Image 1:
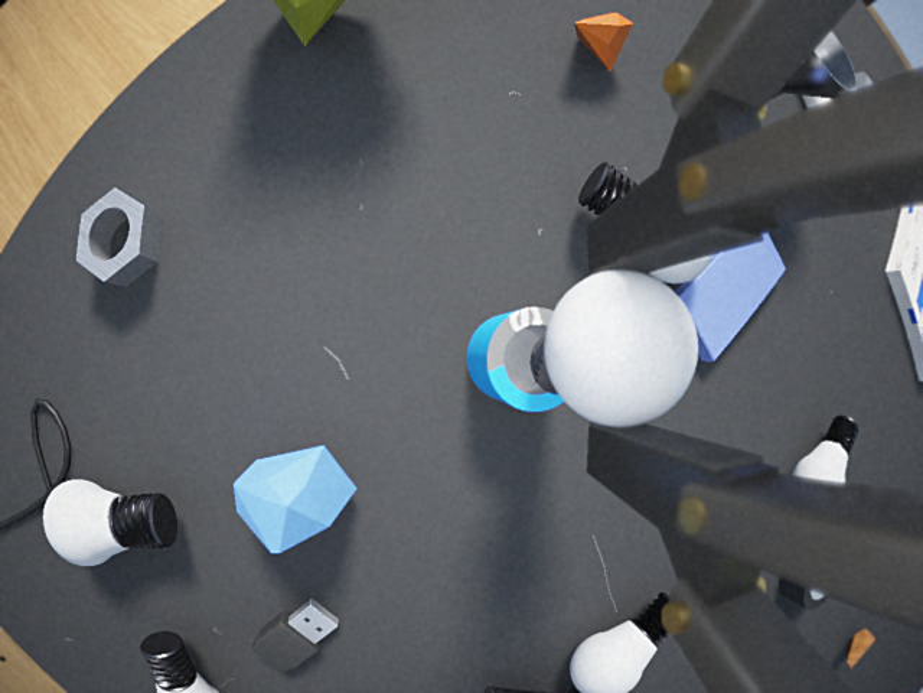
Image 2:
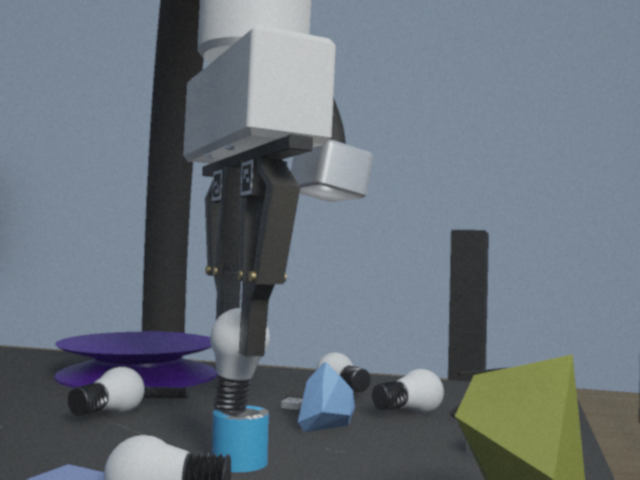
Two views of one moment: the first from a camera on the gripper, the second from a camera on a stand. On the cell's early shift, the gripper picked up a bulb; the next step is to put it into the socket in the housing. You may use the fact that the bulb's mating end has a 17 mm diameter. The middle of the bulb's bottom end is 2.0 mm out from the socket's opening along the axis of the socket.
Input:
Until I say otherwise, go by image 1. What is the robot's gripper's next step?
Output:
Swing the bulb's back end 6 degrees down in the image and 6 degrees away from the camera, pivoting on its leading end. Shift the bulb 5.6 mm toward the camera. Then guide it straight in.
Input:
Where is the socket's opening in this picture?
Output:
(537, 359)
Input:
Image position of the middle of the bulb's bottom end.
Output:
(560, 363)
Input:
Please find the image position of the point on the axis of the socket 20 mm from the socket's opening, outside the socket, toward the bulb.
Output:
(570, 361)
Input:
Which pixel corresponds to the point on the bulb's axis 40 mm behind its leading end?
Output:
(633, 345)
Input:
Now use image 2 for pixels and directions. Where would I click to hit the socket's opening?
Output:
(240, 412)
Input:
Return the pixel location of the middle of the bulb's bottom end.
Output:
(229, 408)
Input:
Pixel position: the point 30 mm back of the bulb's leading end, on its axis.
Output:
(238, 348)
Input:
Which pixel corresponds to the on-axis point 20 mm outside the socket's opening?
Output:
(242, 371)
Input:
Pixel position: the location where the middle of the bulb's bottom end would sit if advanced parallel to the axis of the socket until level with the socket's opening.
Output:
(229, 412)
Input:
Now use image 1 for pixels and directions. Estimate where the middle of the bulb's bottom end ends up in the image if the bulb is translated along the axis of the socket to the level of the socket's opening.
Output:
(557, 362)
